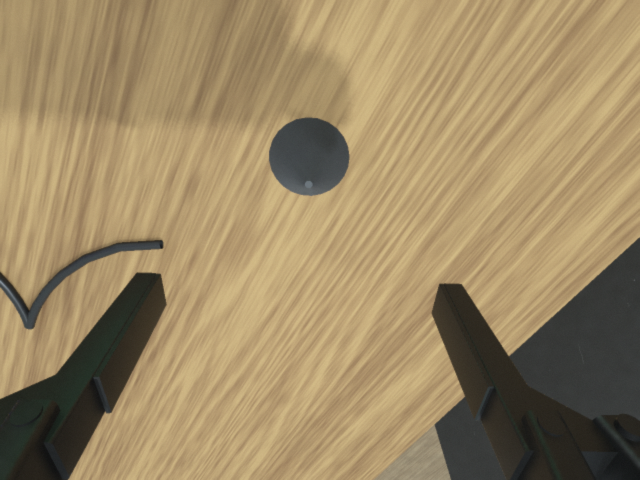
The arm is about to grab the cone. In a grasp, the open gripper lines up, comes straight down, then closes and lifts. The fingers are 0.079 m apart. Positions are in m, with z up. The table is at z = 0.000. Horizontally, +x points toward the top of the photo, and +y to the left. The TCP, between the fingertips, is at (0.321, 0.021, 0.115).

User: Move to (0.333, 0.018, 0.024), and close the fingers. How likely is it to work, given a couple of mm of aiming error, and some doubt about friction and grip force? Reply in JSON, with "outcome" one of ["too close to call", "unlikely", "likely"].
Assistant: {"outcome": "too close to call"}

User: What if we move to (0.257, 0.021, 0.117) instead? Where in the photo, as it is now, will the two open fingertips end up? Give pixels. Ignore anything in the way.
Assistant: (198, 430) and (410, 434)

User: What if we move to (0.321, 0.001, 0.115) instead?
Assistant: (232, 288) and (500, 297)
